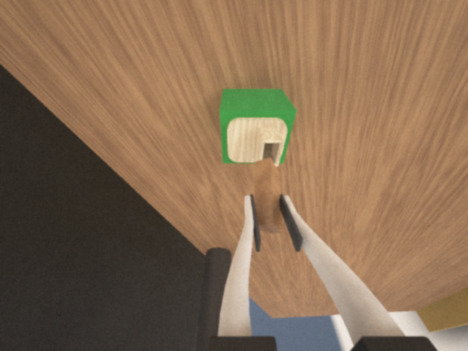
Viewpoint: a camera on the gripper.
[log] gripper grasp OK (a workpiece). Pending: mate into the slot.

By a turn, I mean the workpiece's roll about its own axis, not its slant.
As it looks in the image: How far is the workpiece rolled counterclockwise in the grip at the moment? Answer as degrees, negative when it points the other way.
30
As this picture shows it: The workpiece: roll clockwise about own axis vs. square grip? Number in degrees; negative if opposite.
-30
